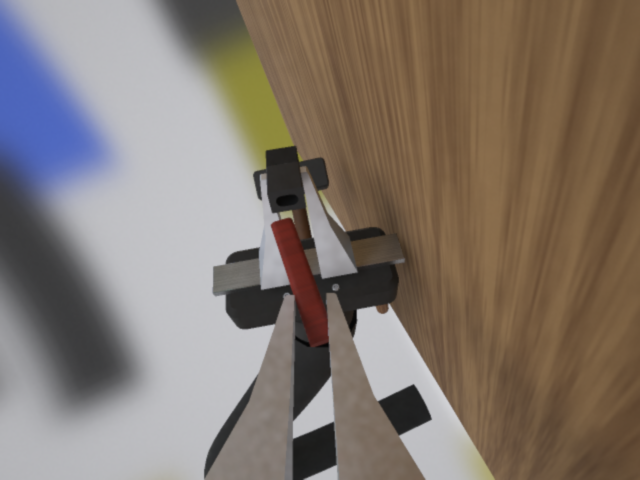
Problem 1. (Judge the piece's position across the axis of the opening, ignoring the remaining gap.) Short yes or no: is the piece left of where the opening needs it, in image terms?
Yes
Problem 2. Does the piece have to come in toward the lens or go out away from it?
out
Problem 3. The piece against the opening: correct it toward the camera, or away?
away
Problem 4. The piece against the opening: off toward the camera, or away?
toward the camera
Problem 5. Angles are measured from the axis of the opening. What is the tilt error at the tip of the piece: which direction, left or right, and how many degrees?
Left, 12°
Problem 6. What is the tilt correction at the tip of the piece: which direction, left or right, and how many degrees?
Right, 12°
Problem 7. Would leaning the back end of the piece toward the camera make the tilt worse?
No
